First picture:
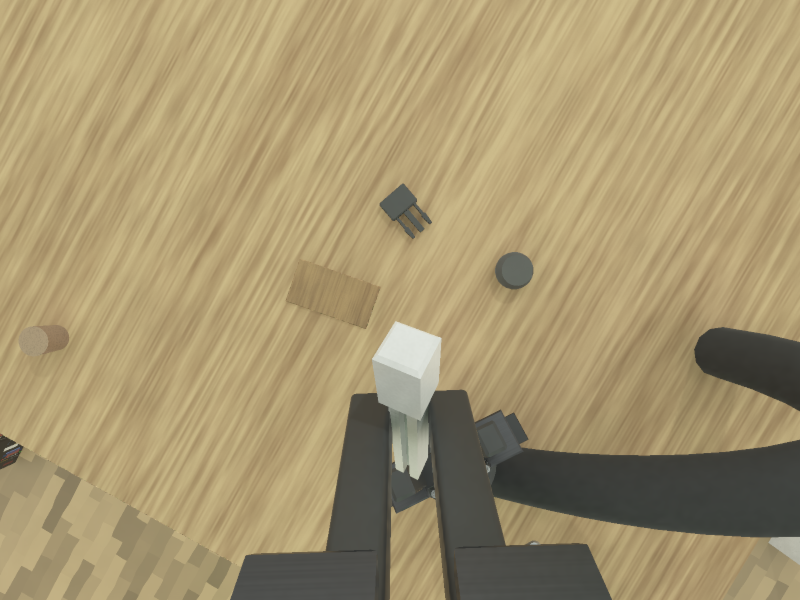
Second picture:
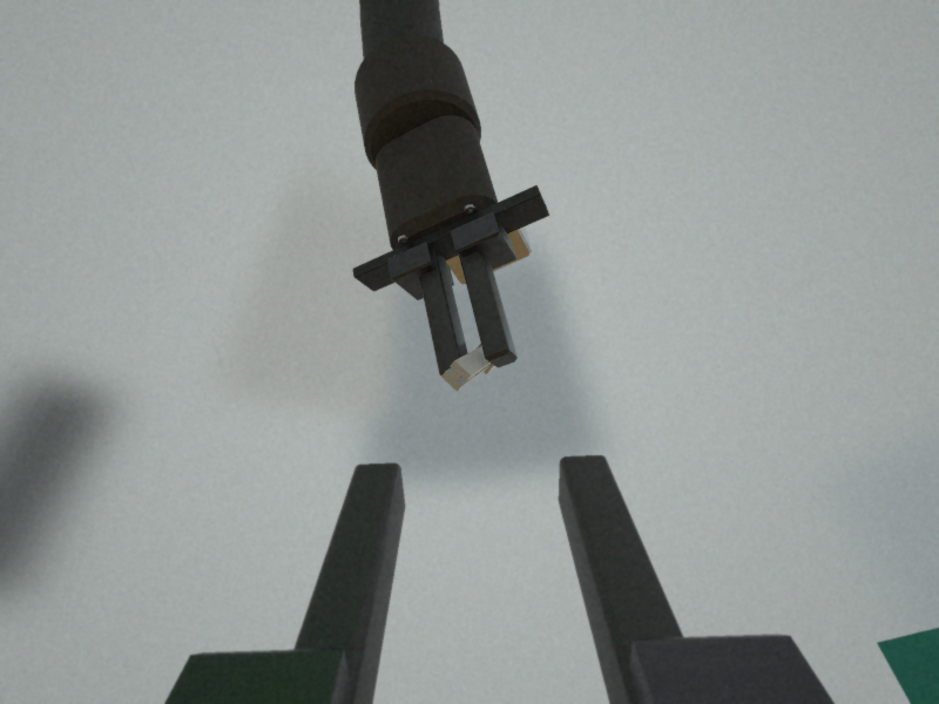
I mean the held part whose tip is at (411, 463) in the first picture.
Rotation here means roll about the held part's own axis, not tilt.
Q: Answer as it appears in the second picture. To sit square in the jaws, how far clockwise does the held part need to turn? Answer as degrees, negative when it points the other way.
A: 28

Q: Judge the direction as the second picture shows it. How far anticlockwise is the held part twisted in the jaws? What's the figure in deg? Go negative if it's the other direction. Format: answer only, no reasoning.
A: 28

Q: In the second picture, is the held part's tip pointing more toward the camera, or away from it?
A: Toward

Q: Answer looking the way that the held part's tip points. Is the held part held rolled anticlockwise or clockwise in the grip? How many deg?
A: Clockwise, 28 deg

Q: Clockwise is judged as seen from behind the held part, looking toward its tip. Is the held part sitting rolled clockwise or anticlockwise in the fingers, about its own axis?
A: Clockwise
